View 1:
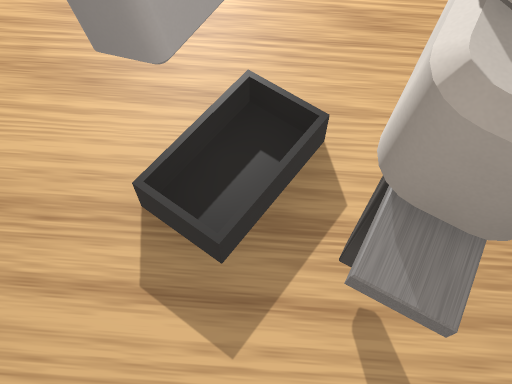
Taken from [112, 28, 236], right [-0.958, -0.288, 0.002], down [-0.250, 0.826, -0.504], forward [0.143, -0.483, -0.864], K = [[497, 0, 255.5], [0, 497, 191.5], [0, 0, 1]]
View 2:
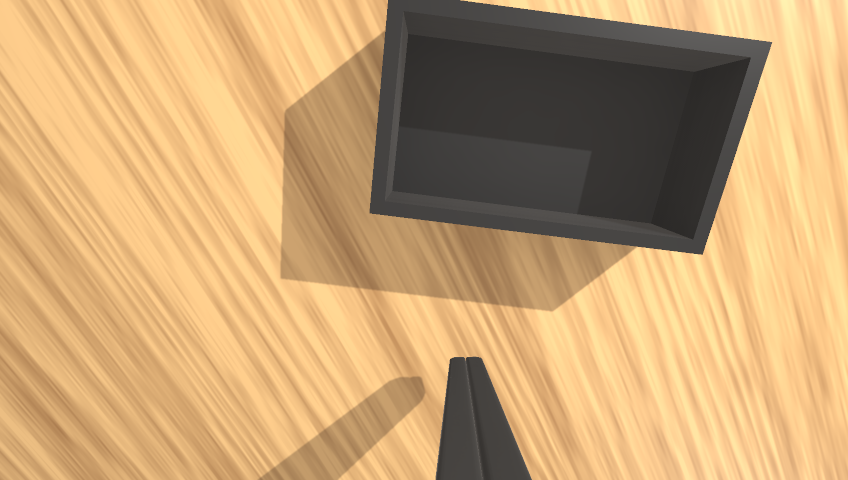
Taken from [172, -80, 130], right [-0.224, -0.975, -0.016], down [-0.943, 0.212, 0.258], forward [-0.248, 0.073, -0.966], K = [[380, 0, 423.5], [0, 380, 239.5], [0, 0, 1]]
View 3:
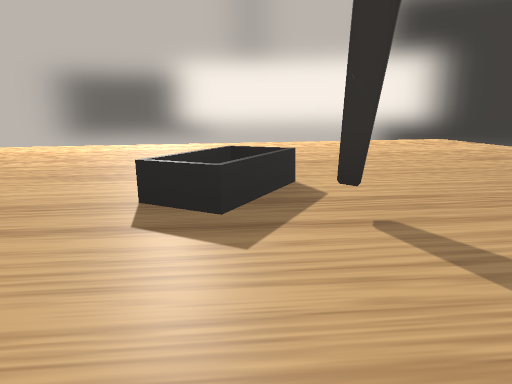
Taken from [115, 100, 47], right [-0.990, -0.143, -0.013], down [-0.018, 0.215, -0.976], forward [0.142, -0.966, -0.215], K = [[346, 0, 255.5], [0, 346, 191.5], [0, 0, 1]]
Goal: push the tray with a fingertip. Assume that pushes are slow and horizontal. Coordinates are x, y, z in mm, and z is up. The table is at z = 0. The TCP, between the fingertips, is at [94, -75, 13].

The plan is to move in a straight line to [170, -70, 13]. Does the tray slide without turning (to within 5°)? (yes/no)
no

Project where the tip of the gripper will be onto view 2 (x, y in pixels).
[400, 152]

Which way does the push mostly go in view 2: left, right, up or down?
up
